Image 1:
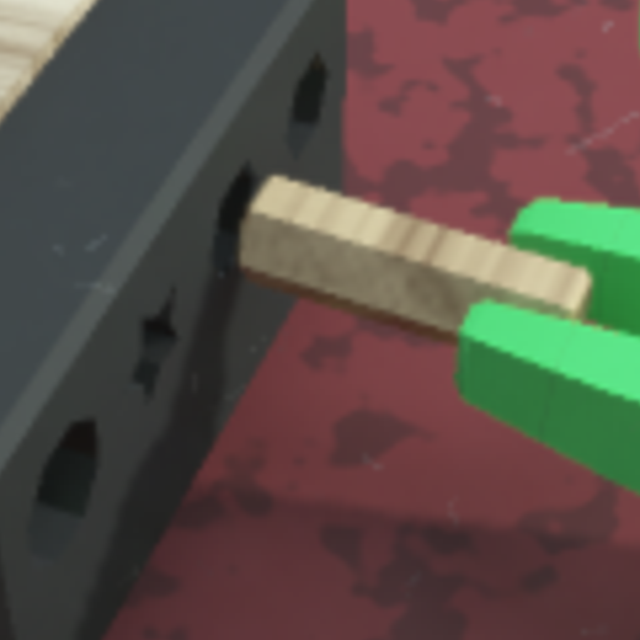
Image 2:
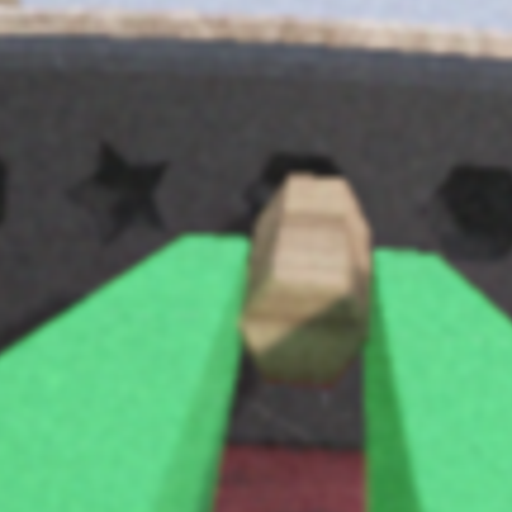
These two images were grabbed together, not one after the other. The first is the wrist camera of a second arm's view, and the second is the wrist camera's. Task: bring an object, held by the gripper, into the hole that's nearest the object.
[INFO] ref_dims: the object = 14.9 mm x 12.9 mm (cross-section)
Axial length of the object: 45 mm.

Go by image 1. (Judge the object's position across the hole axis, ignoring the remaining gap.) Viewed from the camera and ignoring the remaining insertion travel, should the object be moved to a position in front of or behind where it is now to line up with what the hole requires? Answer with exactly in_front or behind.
in_front
